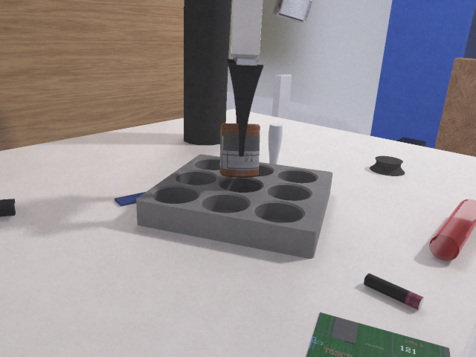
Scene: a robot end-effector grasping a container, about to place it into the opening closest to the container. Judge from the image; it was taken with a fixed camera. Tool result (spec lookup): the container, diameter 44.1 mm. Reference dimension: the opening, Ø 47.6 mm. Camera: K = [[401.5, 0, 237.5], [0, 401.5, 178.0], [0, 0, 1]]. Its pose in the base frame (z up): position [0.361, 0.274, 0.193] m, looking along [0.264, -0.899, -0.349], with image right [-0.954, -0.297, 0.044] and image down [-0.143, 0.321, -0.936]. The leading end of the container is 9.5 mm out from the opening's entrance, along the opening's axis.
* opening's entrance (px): (241, 183)
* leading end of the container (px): (239, 175)
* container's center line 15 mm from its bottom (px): (239, 162)
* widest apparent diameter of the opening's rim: 42 px
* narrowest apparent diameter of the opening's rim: 15 px
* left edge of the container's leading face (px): (221, 174)
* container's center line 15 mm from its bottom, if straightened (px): (239, 162)
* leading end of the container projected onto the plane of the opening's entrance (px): (238, 183)
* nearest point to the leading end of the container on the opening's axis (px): (241, 176)
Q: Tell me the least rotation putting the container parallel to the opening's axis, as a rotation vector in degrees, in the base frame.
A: [-12, -5, 0]
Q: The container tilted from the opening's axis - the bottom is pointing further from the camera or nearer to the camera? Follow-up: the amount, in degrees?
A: nearer, 13 deg
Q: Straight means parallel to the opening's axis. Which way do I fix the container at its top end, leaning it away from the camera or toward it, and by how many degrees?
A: Toward the camera, 13°
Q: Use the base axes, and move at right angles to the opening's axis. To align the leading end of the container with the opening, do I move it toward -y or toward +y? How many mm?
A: Can't tell exactly from this view: probably between 5 mm -y and 6 mm +y. A closer look or another angle would help.
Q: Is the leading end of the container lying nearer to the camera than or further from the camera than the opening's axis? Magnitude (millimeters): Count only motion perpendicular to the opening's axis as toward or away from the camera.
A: Can't tell exactly from this view: probably between 3 mm nearer and 11 mm further. A closer look or another angle would help.
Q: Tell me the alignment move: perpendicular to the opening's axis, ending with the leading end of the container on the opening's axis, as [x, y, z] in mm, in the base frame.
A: [-3.1, 1.5, 0.0]
